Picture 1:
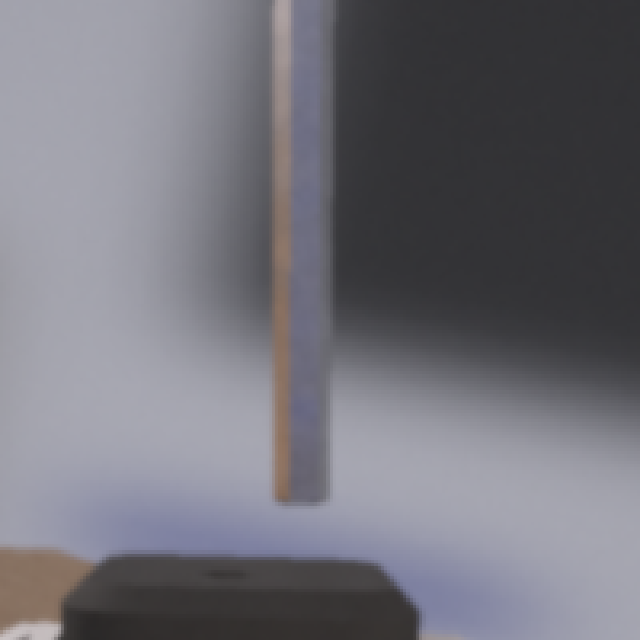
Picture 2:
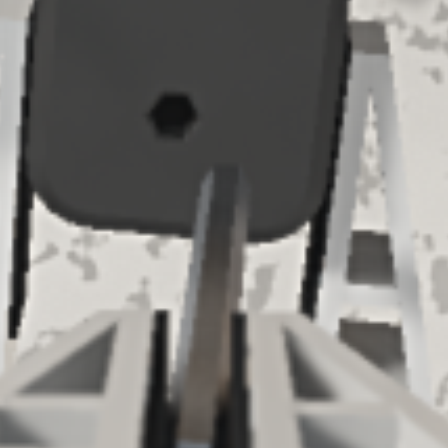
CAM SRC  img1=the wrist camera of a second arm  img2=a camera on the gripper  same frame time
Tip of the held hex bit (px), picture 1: (301, 502)
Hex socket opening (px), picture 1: (232, 574)
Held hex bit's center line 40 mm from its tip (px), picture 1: (304, 16)
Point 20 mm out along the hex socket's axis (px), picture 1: (239, 352)
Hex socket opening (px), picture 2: (173, 116)
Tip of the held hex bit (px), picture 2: (226, 184)
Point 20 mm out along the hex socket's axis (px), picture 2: (170, 159)
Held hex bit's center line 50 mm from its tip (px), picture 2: (204, 368)
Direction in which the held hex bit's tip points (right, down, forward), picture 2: [0.09, -0.37, 0.92]
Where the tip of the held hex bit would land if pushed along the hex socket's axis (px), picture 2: (225, 168)
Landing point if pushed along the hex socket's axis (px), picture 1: (298, 582)
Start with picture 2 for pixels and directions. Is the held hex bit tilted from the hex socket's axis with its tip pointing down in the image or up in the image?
Up
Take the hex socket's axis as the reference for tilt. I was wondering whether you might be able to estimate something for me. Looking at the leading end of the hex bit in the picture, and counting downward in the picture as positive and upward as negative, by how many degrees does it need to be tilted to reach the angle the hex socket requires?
+3°
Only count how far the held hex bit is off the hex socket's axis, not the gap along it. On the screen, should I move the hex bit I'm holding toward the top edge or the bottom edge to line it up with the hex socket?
top
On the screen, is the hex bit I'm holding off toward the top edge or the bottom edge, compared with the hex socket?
bottom
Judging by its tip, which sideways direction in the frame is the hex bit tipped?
Right
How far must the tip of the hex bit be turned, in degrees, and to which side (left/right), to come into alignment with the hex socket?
2 degrees, left
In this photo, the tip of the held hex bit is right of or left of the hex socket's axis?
Right
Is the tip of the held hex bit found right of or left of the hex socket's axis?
Right
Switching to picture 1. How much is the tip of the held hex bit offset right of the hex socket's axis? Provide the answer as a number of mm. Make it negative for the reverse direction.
6.0
